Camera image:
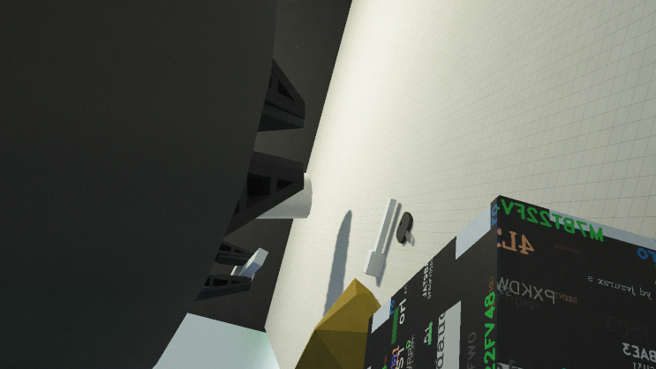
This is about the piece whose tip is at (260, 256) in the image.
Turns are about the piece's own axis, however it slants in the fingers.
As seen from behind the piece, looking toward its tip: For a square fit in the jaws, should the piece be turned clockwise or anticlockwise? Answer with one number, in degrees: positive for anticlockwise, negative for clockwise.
-20

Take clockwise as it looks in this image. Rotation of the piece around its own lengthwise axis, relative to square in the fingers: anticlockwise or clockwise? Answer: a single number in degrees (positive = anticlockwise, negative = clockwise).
-20
